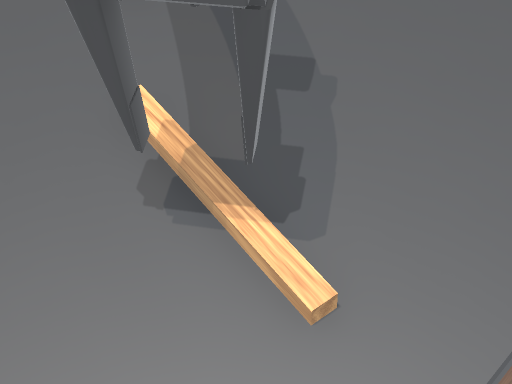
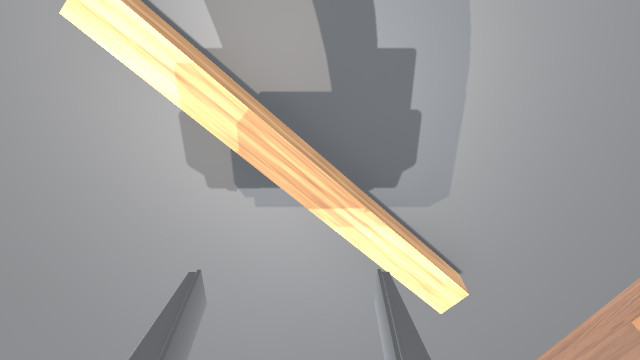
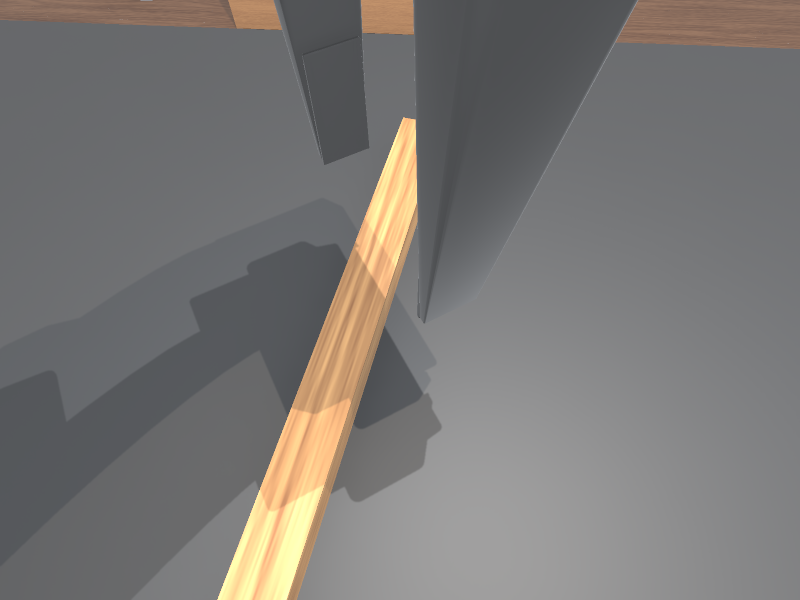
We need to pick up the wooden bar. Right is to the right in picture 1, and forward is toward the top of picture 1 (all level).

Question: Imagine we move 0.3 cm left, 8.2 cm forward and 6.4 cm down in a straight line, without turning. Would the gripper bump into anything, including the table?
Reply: Yes
